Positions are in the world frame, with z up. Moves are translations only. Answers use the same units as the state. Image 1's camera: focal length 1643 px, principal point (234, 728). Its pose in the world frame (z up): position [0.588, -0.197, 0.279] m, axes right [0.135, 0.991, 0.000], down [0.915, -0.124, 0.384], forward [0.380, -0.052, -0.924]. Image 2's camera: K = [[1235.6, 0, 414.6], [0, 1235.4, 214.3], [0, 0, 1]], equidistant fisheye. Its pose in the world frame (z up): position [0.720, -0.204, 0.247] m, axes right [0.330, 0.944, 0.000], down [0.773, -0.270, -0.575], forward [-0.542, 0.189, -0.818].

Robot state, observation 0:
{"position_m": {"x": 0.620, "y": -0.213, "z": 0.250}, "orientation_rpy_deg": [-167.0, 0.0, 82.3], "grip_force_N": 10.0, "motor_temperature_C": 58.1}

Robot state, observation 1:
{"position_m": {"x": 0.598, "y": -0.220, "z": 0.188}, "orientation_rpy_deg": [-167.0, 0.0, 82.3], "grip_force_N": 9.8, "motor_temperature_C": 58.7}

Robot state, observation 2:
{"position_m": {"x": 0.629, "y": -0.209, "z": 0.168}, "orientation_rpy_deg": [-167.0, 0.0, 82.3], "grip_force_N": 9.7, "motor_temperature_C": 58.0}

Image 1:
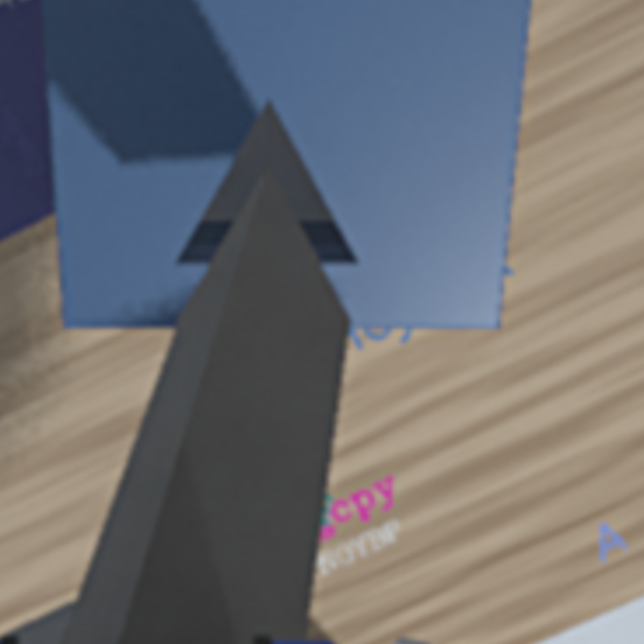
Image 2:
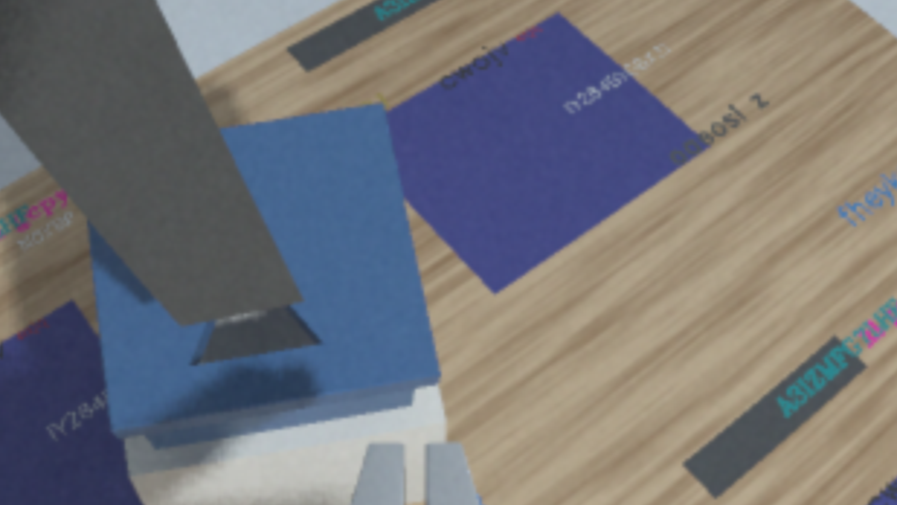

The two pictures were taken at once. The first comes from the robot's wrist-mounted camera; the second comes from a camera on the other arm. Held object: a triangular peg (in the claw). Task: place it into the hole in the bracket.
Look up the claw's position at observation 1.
{"x": 0.598, "y": -0.220, "z": 0.188}
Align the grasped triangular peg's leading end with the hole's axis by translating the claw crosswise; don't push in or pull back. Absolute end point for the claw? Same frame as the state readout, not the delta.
{"x": 0.629, "y": -0.209, "z": 0.168}
